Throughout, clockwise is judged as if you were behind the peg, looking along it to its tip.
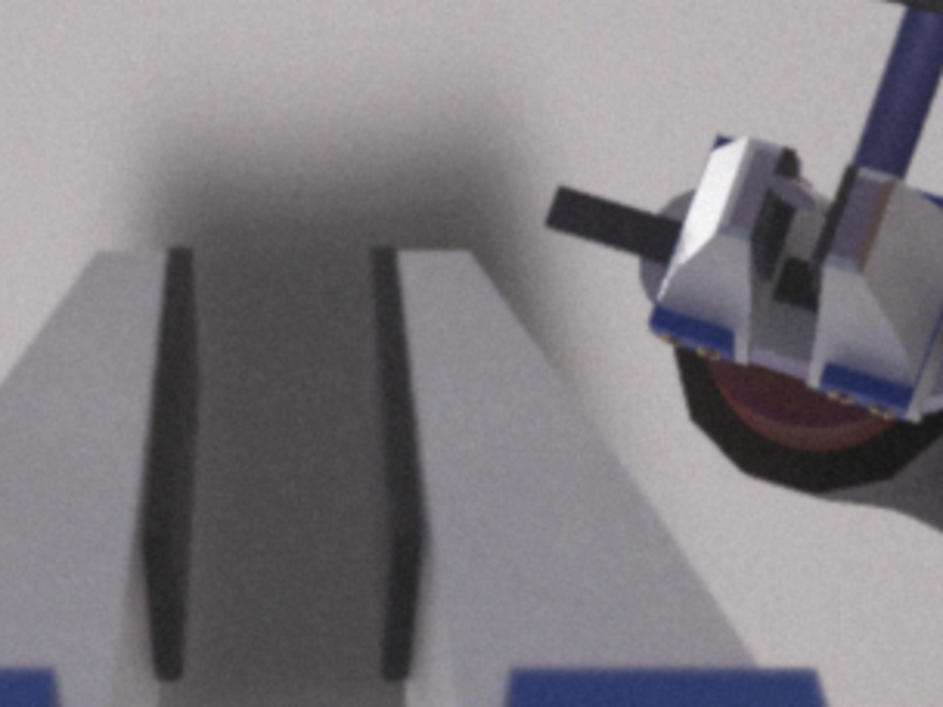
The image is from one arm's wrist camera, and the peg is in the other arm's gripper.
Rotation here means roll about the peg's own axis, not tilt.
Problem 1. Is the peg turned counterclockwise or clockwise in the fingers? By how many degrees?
counterclockwise, 19 deg
